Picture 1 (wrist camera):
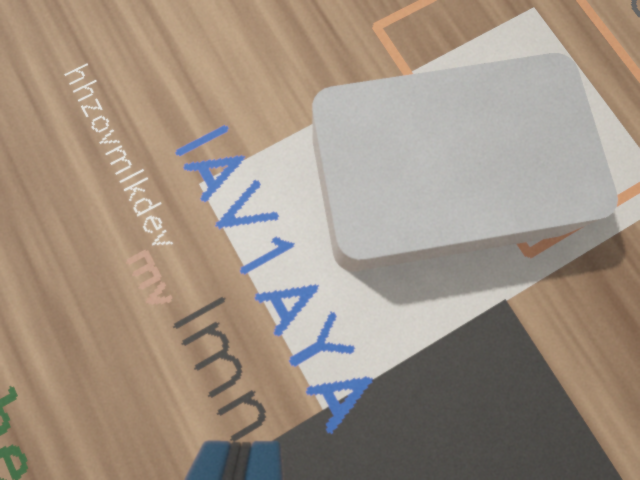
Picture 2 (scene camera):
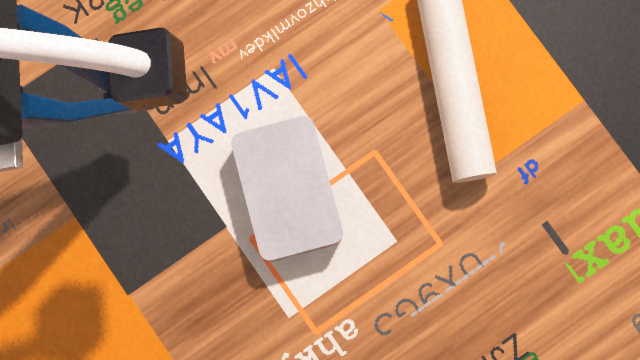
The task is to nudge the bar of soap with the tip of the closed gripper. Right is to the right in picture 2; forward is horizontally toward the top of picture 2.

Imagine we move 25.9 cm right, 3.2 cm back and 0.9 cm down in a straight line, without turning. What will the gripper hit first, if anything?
Nothing
